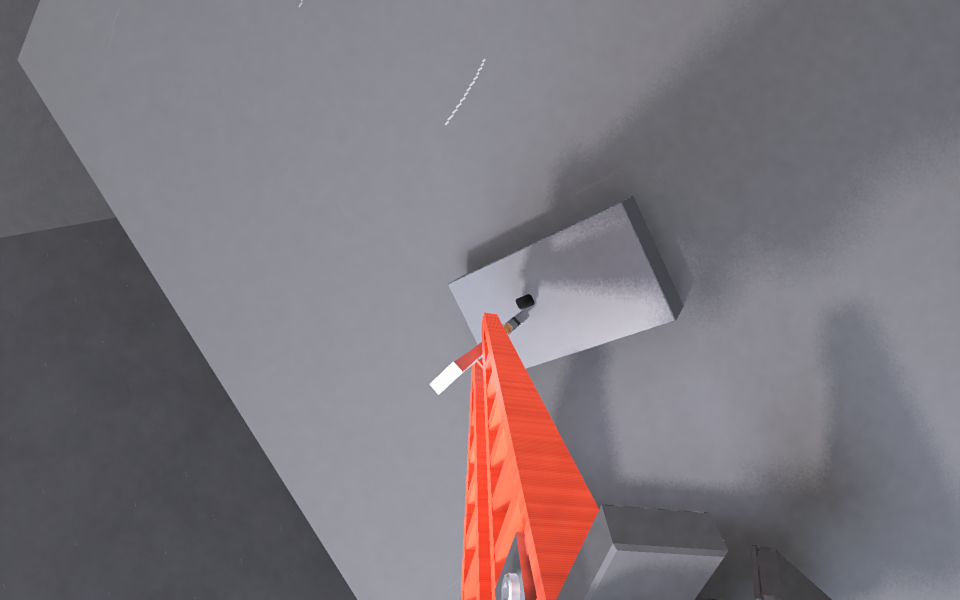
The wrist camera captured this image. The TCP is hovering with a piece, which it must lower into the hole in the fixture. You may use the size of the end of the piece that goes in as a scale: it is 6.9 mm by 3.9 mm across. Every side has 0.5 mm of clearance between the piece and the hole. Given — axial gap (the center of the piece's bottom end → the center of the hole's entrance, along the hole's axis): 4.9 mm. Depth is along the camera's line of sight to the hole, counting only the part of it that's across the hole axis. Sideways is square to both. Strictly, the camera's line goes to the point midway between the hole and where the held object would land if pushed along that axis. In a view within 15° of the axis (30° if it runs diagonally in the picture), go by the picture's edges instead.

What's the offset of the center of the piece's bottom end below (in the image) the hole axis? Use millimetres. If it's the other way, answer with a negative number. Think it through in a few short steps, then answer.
Tip at x=521, y=317, hole at x=525, y=301
Gap along the axis ≈ 4.9 mm
Pushed straight in, it lands at x=526, y=313
Its miss has a component of 10.0 px toward the bottom of the picture
Scale that way ≈ 2.52 px/mm
Offset = 10.0 / 2.52 = 4.0 mm
Answer: +4.0
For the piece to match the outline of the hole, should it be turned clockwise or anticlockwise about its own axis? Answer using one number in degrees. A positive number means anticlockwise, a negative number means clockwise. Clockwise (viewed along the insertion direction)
-19
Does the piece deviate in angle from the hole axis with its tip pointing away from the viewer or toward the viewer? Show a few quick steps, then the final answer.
Tip at x=521, y=317
50 mm back along its center line: x=462, y=365
If it were straight, that would be at x=457, y=368
The difference has a component of 5.6 px toward the viewer
At about 2.46 px/mm, that's 5.6 / 2.46 = 2.3 mm
Its rear end leans asin(2.3 / 50) = 3° that way, so its tip points away from the viewer
Answer: Away
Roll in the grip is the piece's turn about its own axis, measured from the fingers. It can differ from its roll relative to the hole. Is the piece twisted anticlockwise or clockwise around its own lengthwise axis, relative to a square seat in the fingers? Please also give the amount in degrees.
Clockwise, 26°
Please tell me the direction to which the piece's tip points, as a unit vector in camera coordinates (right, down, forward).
[0.43, -0.28, 0.86]
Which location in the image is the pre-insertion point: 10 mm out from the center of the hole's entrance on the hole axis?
x=514, y=309
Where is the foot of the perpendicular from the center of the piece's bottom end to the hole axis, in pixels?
x=519, y=305
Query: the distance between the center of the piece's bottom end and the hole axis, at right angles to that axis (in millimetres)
4.7 mm
